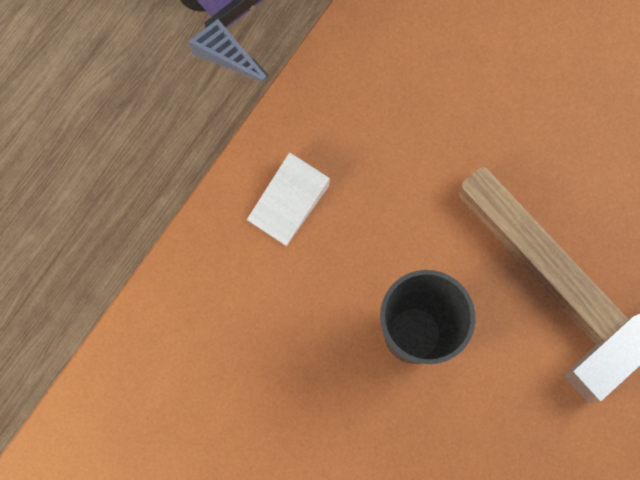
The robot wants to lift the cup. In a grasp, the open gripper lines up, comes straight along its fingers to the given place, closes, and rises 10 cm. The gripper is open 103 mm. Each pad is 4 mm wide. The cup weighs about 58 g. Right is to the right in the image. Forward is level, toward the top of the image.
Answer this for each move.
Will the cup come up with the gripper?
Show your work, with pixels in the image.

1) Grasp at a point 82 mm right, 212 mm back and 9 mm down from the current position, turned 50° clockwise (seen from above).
Open fingertips: (358, 288) and (493, 308)
Their height above the table: 61 mm
Way in: clear.
The fingers overlap it by 11 mm from their tips.
They meet a corner or a slope.
That's too steep for friction to hold.
Answer: No
